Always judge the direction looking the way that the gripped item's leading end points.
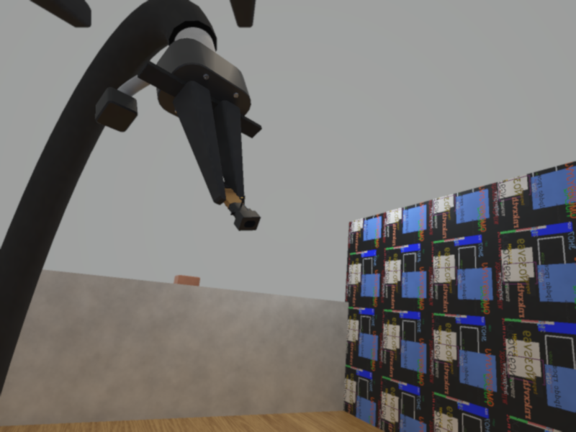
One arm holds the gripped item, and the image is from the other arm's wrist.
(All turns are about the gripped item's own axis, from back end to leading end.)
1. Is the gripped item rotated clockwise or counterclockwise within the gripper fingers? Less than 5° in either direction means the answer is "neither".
clockwise
